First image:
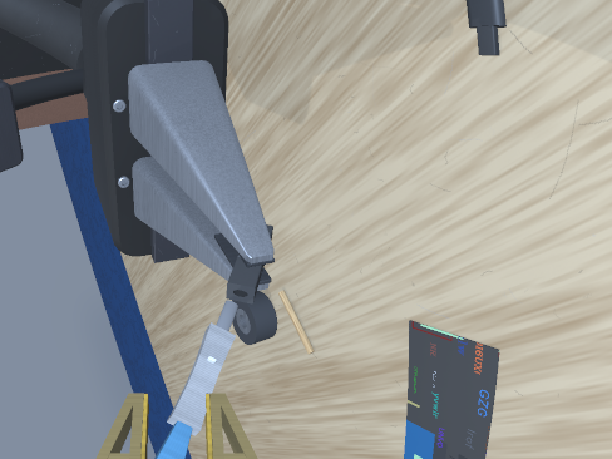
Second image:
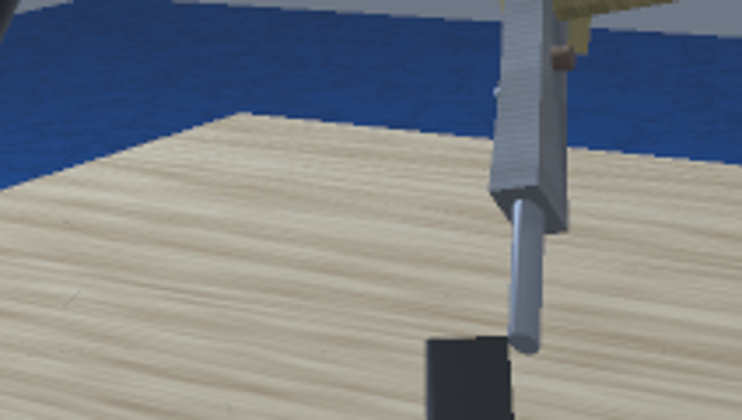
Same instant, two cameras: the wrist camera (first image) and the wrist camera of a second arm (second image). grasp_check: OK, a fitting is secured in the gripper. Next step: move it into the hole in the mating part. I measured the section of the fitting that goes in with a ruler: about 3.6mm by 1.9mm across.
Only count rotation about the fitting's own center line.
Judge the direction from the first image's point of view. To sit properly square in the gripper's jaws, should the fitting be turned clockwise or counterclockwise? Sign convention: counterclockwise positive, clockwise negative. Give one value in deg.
20
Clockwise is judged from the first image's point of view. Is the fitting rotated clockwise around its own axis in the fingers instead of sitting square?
yes
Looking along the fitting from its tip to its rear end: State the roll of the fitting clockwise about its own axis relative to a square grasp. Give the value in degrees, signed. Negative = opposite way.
-20
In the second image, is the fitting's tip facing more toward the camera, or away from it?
toward
